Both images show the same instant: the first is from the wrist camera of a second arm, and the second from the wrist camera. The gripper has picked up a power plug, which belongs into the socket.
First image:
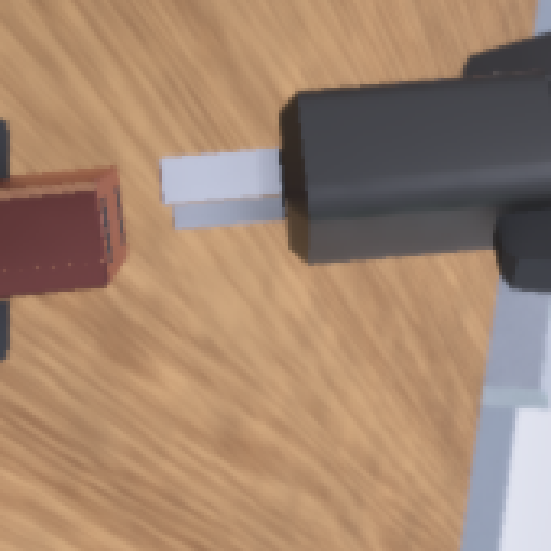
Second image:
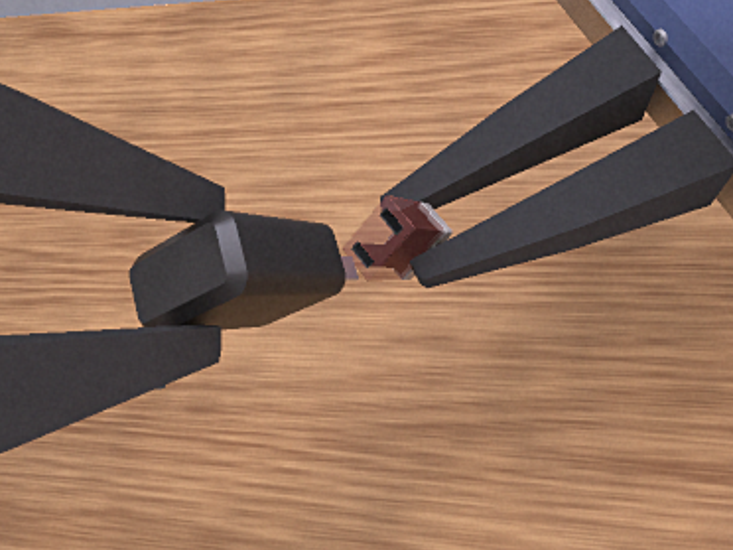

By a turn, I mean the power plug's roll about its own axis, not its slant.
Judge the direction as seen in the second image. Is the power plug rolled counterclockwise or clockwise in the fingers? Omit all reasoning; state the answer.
counterclockwise
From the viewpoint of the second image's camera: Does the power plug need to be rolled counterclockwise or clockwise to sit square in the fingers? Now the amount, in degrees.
clockwise, 21 degrees
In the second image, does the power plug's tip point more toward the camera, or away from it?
away
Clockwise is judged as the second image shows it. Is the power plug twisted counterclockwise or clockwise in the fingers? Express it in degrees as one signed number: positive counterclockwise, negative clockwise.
21
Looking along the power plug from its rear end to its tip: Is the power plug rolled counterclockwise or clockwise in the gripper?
counterclockwise
